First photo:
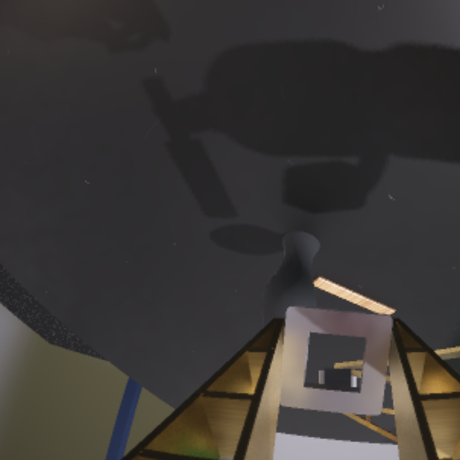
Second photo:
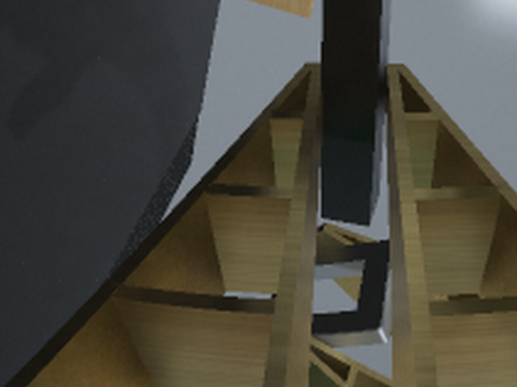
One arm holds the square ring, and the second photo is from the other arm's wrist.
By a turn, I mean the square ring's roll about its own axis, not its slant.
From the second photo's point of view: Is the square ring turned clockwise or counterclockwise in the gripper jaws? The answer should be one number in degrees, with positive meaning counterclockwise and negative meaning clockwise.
6
